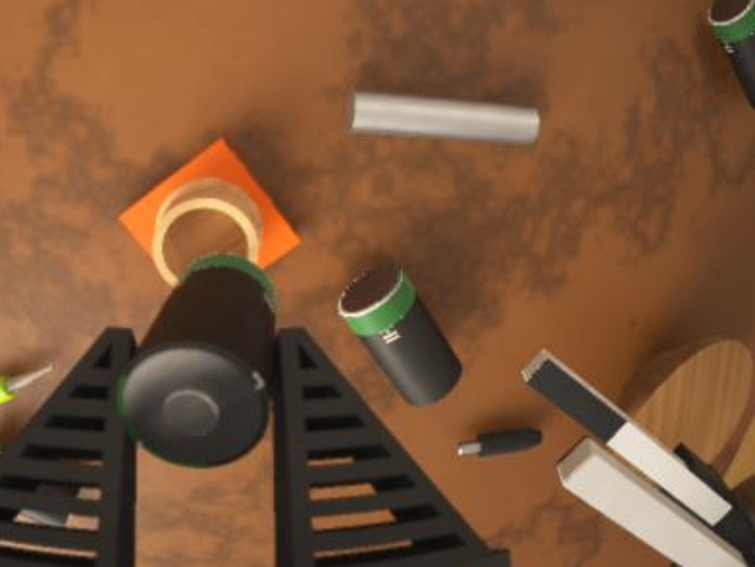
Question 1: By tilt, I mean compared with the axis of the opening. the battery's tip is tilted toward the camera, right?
no

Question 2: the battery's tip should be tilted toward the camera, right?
yes

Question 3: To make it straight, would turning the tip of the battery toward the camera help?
Yes

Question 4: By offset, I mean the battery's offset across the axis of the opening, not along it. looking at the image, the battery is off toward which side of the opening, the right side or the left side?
the right side

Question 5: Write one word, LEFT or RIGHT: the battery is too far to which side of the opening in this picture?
RIGHT

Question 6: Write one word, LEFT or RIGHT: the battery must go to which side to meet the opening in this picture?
LEFT

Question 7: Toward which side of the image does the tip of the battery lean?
Right

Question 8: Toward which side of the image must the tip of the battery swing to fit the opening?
Left

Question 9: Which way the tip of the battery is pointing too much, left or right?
It points too much to the right.
